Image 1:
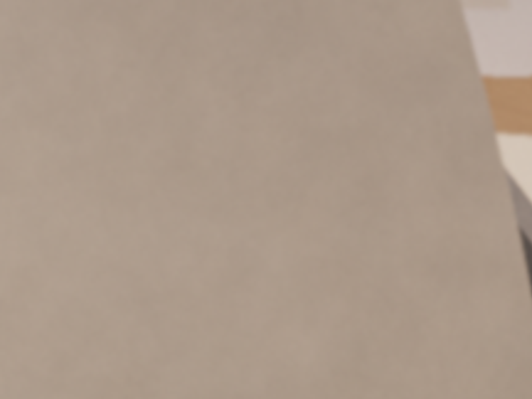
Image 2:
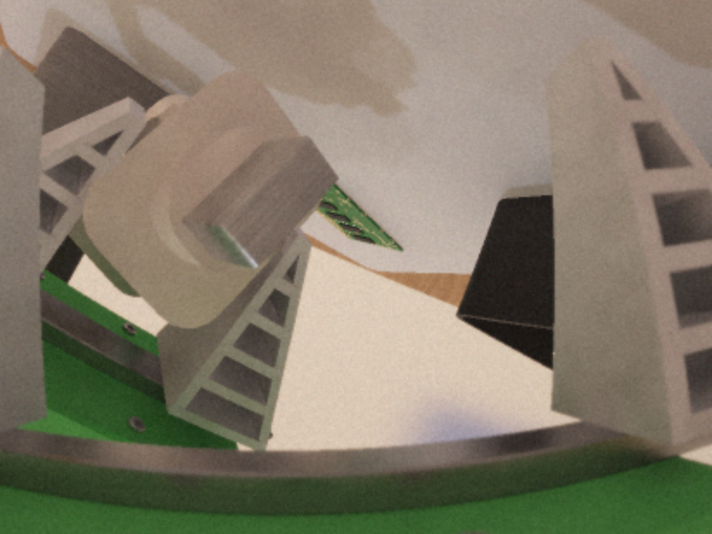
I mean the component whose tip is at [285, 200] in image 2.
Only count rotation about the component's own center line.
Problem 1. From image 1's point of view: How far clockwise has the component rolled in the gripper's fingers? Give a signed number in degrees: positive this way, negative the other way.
-15

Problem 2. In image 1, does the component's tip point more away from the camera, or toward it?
Away
